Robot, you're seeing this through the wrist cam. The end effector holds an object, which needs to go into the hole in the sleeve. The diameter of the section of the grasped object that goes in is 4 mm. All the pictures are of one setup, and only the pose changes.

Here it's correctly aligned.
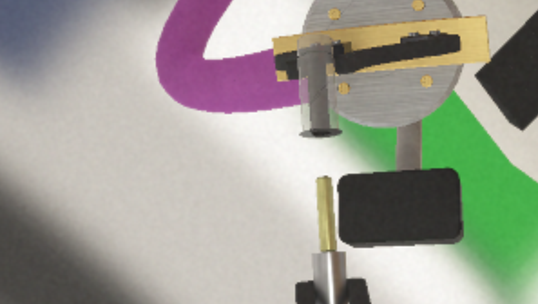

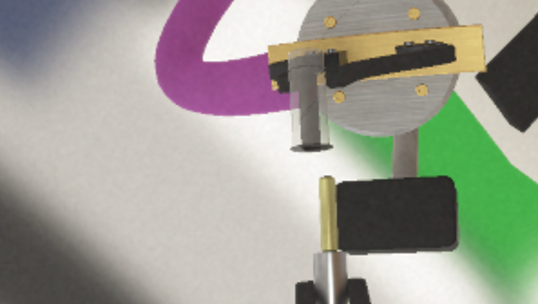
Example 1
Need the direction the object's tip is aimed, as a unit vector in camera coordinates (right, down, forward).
[-0.04, -1.00, 0.03]

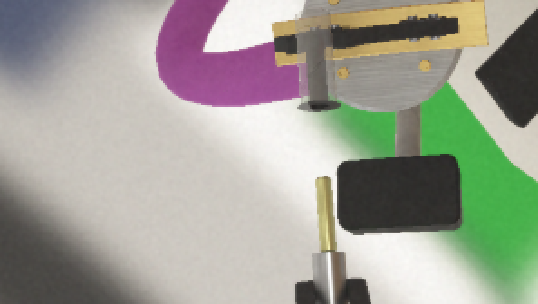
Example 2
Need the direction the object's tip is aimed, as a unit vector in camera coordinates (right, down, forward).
[-0.07, -1.00, 0.04]

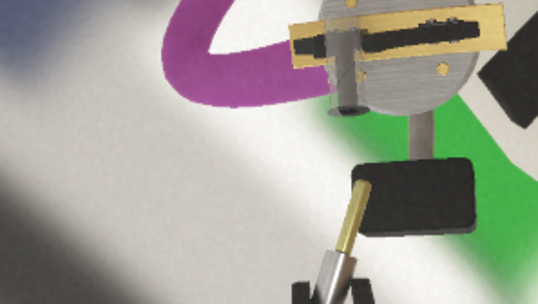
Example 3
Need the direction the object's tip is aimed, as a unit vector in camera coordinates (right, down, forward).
[0.29, -0.96, 0.03]

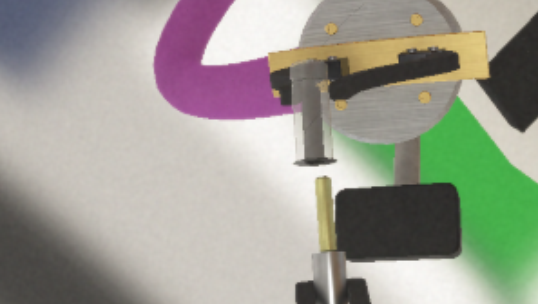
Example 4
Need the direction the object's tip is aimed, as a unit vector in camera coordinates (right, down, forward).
[-0.07, -1.00, 0.04]

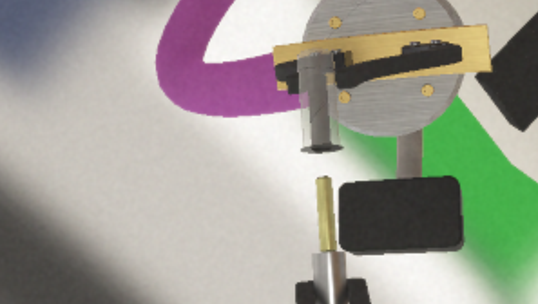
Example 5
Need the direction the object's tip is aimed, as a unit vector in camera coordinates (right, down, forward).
[-0.07, -1.00, 0.04]

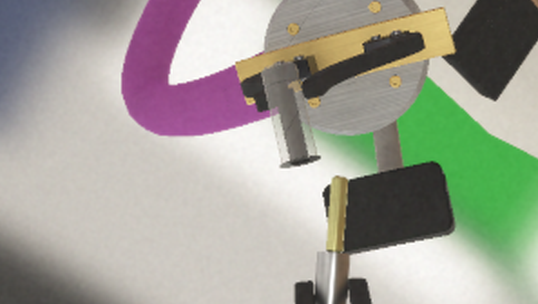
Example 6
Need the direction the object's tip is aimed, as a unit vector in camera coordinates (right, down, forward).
[0.08, -1.00, 0.01]

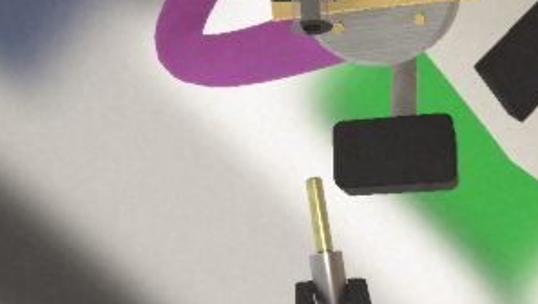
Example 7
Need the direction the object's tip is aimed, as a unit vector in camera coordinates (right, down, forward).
[-0.16, -0.99, 0.04]
